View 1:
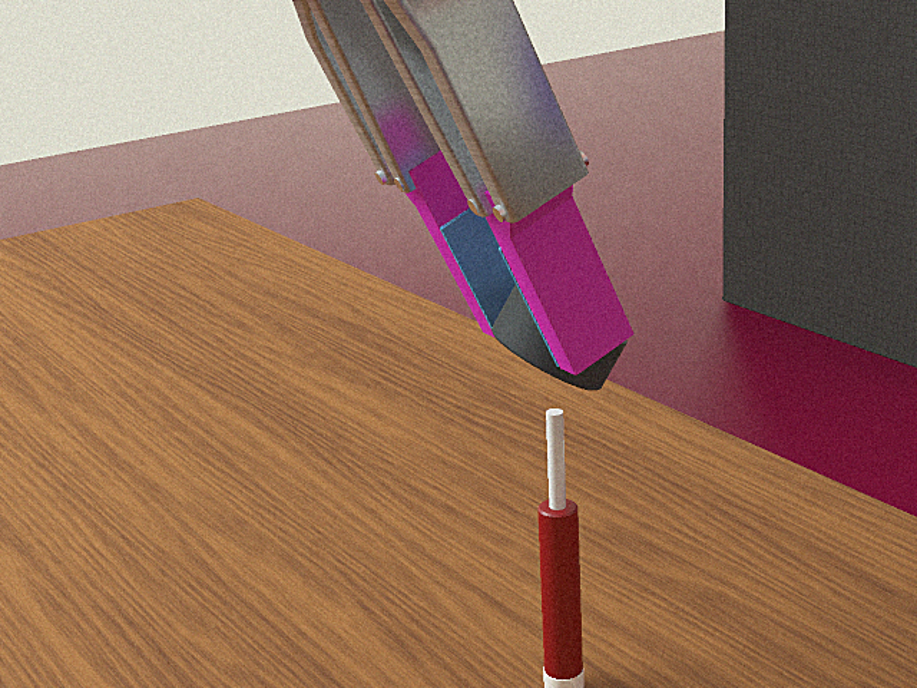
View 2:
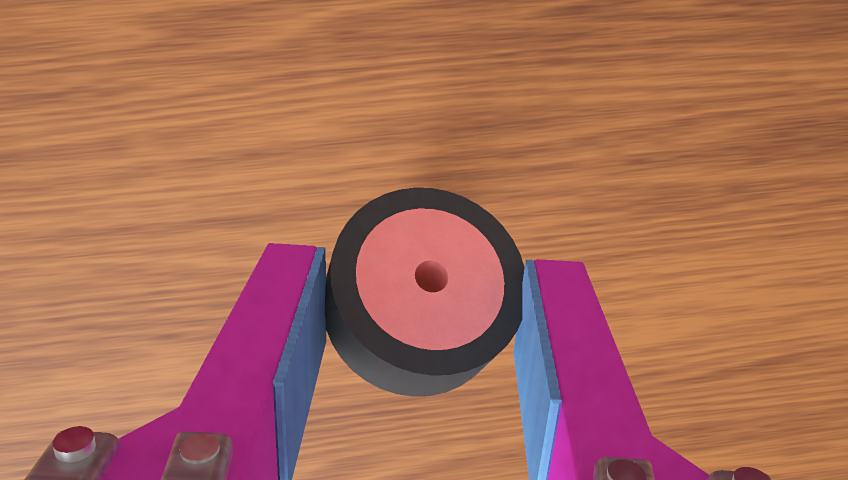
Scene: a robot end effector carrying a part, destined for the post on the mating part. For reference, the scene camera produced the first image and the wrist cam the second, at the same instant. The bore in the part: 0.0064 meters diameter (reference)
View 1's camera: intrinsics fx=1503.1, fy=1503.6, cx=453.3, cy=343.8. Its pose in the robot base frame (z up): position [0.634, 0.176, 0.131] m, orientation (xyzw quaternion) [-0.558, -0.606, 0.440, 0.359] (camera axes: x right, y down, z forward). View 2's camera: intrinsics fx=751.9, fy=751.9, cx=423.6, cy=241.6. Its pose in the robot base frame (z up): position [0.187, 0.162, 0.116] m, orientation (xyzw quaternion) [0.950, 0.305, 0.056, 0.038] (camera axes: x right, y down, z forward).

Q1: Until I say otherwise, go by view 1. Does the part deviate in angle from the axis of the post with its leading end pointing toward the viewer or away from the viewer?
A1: toward
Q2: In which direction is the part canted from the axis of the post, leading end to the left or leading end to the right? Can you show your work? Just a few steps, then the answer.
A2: Leading end at x=545, y=359
10 mm back along its center line: x=561, y=331
If it were straight, that would be at x=544, y=328
The difference has a component of 17.0 px to the right
At about 3.34 px/mm, that's 17.0 / 3.34 = 5.1 mm
Its back end leans asin(5.1 / 10) = 31° that way, so its leading end points to the left
Answer: left
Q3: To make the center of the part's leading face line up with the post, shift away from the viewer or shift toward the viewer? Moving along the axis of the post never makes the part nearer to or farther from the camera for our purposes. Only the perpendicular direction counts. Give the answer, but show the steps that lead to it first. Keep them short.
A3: Leading end at x=545, y=359, post at x=554, y=411
Gap along the axis ≈ 16.2 mm
Pushed straight on, it lands at x=547, y=409
Its miss has a component of 2.9 px away from the viewer
Scale that way ≈ 1.31 px/mm
Offset = 2.9 / 1.31 = 2.2 mm
Answer: toward
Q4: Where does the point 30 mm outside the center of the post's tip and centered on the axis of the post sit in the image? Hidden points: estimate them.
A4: x=551, y=319
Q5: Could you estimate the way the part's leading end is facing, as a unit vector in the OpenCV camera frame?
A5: [-0.47, 0.86, 0.20]
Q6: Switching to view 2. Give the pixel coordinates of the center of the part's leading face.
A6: x=413, y=306
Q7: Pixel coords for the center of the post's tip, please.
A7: x=421, y=289
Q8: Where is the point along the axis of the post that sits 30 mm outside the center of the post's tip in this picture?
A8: x=434, y=316
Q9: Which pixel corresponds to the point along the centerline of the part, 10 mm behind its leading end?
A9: x=423, y=289
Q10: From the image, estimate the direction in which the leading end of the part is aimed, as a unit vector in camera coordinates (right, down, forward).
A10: [-0.22, 0.41, 0.88]
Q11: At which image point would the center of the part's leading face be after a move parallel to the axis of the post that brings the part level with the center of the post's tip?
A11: x=408, y=293
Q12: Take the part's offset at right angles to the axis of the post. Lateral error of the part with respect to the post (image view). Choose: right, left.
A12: Left
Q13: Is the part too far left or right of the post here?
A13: left
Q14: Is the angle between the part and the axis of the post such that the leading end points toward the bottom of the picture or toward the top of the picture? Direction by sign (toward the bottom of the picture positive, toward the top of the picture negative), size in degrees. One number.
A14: 30
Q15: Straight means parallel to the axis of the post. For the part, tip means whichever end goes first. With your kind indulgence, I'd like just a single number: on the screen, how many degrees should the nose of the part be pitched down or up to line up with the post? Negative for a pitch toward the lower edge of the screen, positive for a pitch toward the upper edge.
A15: +30°
